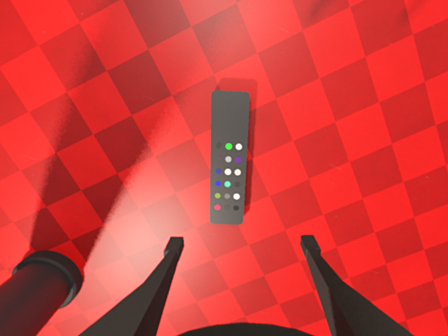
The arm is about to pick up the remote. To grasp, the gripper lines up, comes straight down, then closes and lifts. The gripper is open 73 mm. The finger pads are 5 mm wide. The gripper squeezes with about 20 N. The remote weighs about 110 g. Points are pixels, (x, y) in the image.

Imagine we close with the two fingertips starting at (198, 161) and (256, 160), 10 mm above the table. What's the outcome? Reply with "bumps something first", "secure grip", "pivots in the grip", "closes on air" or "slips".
secure grip
